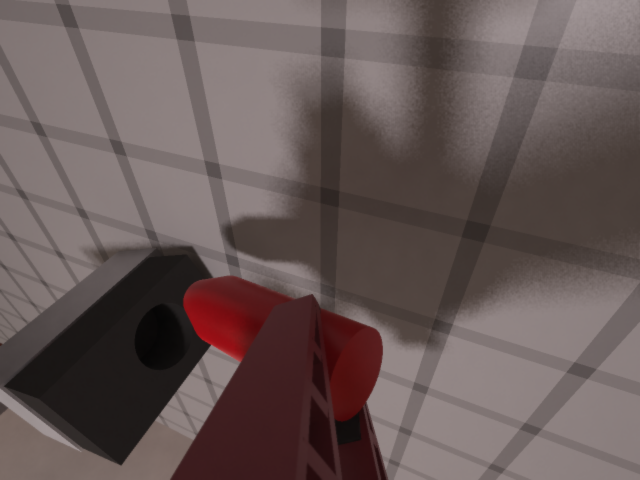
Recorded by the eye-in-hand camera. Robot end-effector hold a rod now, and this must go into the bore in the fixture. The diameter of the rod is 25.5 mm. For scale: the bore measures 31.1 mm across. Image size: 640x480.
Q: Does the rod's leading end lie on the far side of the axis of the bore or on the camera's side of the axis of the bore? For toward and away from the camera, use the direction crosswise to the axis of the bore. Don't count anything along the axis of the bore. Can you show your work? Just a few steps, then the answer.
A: Tip at (200, 298), bore at (165, 335)
Gap along the axis ≈ 39.6 mm
Pushed straight in, it lands at (141, 296)
Its miss has a component of 30.8 px towards the camera
Scale that way ≈ 1.94 px/mm
Offset = 30.8 / 1.94 = 15.9 mm
Answer: camera's side
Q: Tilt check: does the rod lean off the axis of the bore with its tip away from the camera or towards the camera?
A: away
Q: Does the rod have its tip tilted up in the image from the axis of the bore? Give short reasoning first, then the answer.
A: Tip at (200, 298)
50 mm back along its center line: (291, 341)
If it were straight, that would be at (305, 300)
The difference has a component of 42.2 px down in the image
At about 3.24 px/mm, that's 42.2 / 3.24 = 13.0 mm
Its back end leans asin(13.0 / 50) = 15° that way, so its tip points up in the image
Answer: yes
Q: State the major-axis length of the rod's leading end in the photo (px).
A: 39
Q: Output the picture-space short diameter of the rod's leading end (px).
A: 30
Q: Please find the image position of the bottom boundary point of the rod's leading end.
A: (195, 316)
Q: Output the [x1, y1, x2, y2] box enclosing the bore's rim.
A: [134, 303, 192, 370]
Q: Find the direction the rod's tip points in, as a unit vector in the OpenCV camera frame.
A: [-0.76, -0.17, 0.62]
